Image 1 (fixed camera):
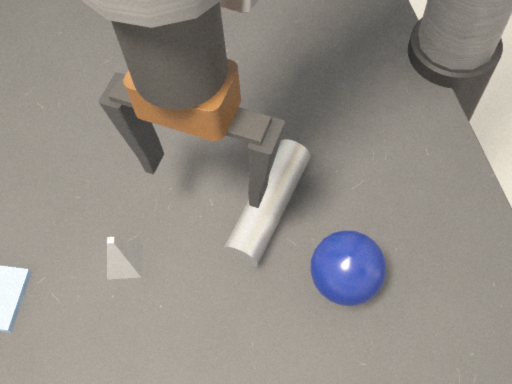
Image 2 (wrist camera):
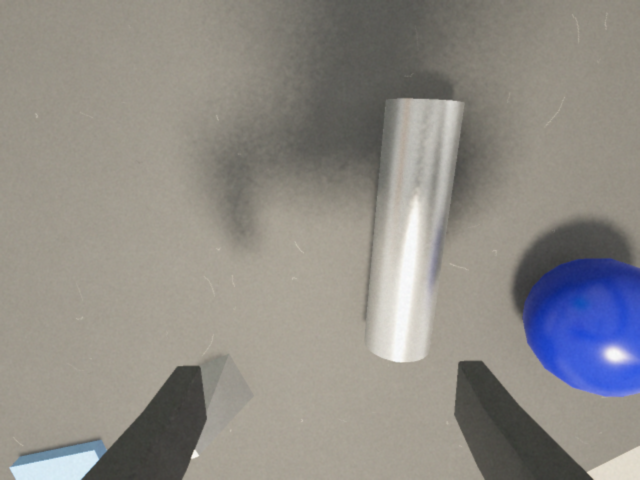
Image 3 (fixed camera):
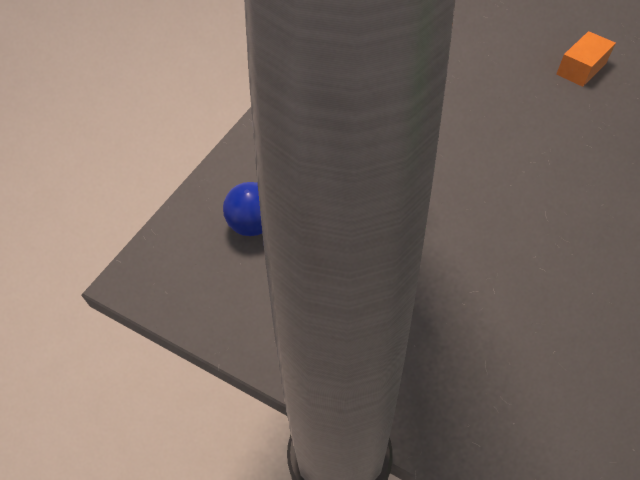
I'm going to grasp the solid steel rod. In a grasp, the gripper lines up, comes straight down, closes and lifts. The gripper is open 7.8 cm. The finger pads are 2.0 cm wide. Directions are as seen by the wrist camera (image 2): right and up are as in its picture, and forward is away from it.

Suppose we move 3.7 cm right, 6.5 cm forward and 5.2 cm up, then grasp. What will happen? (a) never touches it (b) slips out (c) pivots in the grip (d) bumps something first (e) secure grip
e

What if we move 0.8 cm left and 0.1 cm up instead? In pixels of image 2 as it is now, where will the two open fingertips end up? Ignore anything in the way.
(179, 389) and (430, 385)

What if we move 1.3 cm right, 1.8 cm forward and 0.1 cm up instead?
(254, 371) and (475, 367)

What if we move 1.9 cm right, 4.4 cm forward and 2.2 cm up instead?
(278, 300) and (465, 297)

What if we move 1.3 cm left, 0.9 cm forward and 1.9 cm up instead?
(173, 327) and (408, 322)

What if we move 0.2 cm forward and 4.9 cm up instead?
(205, 235) and (454, 229)

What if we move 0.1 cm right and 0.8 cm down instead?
(206, 419) and (458, 415)

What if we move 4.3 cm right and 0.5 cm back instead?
(342, 399) and (606, 395)
